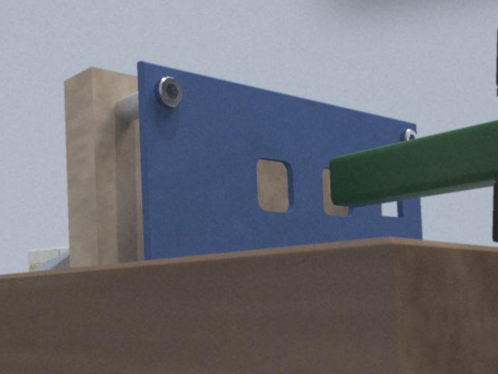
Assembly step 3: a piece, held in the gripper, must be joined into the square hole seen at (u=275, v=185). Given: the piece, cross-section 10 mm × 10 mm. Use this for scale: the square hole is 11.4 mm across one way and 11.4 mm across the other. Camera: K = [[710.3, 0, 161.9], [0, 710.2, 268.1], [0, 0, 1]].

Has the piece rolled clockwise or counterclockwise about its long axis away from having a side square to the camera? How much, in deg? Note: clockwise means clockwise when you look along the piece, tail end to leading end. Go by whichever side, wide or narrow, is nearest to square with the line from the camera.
Clockwise, 12°
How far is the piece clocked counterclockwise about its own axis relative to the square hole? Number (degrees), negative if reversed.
-1
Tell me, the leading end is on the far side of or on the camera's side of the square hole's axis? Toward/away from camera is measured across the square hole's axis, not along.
Far side
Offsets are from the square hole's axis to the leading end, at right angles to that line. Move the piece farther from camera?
No
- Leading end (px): (345, 182)
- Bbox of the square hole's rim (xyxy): [256, 156, 294, 213]
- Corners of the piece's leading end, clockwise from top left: (329, 156), (358, 161), (360, 208), (331, 204)
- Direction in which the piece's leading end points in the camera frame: [-0.62, 0.06, 0.78]
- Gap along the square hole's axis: 11.8 mm
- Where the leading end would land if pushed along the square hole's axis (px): (301, 191)
